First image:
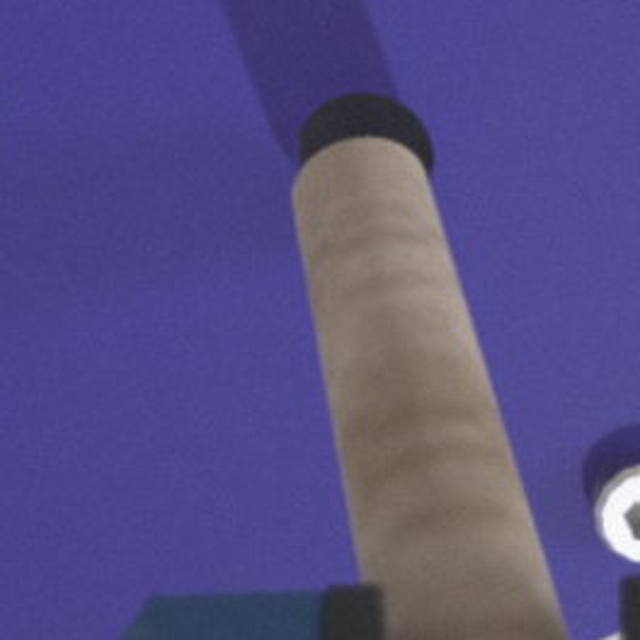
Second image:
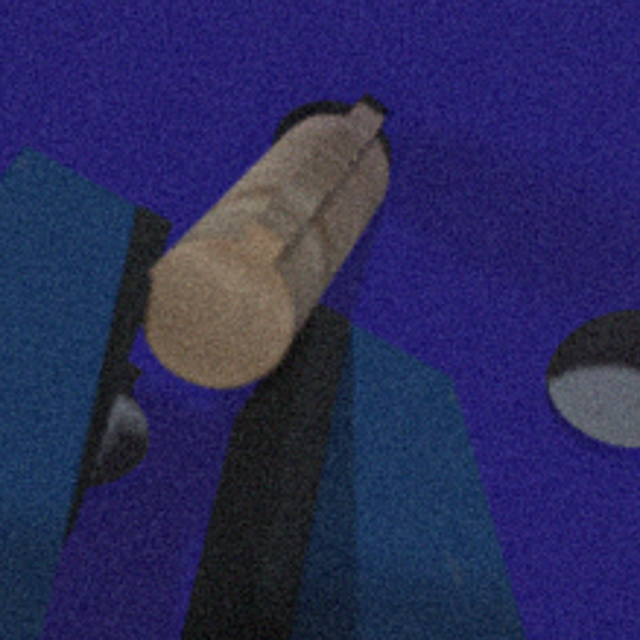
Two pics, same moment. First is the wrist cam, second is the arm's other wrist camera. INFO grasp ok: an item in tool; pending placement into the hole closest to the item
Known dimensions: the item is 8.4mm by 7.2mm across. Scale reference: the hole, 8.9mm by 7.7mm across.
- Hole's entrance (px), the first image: [364, 158]
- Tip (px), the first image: [359, 190]
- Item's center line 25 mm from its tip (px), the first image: [454, 579]
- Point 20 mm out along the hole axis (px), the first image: [333, 324]
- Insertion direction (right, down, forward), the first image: [0.00, -0.31, 0.95]
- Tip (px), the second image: [331, 171]
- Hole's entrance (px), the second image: [331, 152]
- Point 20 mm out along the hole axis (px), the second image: [288, 329]
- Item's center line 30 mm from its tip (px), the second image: [248, 275]
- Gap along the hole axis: 3.1 mm
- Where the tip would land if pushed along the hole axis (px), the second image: [338, 146]
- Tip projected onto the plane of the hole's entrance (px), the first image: [363, 169]
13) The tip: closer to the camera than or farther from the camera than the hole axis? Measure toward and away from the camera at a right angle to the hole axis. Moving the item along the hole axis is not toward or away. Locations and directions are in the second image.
Closer
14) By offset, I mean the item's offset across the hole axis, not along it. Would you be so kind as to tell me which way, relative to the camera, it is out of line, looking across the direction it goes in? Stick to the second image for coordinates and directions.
Toward the camera
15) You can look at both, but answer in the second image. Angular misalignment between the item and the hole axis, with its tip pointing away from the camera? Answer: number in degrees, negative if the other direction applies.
+20
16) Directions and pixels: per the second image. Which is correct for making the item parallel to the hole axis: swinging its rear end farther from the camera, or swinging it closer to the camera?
Farther
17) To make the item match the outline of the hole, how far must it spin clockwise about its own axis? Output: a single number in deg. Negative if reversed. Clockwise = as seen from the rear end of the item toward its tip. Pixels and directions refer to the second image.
+9
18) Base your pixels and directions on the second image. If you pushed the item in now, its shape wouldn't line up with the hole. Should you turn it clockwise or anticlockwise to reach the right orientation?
Turn it clockwise.
